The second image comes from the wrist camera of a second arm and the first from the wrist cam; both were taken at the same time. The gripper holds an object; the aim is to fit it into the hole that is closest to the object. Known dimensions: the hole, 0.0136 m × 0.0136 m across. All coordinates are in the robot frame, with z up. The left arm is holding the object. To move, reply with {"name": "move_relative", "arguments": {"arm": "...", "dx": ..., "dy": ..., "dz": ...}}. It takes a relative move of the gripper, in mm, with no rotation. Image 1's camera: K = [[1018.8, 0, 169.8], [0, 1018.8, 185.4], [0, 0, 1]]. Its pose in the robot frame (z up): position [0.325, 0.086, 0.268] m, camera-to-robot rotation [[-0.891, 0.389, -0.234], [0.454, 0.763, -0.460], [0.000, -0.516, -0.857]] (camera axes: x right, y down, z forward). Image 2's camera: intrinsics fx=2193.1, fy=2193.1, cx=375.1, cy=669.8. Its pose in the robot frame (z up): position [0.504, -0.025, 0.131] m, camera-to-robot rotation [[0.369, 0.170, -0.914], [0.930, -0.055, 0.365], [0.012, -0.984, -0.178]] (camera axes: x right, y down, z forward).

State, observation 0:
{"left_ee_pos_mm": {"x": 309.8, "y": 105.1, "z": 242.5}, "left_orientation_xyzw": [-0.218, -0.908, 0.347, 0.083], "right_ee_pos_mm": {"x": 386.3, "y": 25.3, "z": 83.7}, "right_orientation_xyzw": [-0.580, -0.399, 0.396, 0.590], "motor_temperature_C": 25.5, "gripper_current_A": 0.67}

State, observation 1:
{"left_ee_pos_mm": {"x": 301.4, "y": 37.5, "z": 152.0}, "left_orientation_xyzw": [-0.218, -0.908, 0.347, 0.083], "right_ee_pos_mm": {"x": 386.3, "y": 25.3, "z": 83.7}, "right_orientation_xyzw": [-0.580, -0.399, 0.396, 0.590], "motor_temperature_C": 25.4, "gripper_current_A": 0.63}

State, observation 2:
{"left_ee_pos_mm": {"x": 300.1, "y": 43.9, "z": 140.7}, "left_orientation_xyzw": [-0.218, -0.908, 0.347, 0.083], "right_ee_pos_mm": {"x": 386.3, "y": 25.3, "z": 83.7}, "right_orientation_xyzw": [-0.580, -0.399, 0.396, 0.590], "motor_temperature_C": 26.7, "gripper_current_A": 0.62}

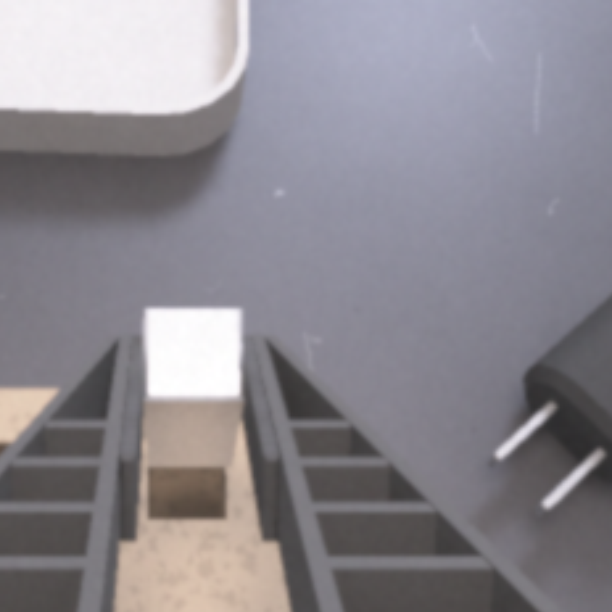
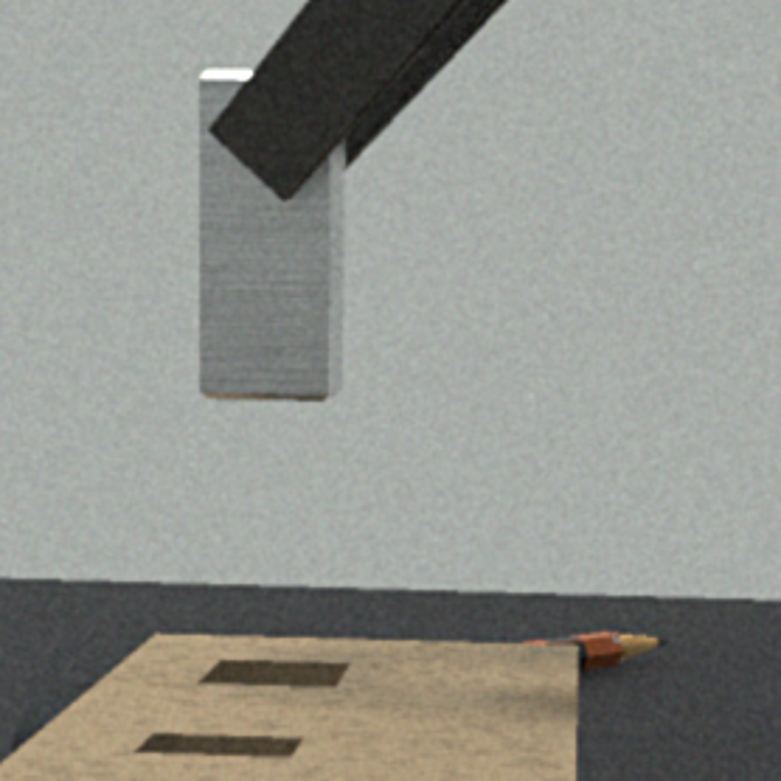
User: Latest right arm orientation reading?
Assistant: [-0.580, -0.399, 0.396, 0.590]

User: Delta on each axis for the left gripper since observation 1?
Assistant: {"x": -1.3, "y": 6.4, "z": -11.3}
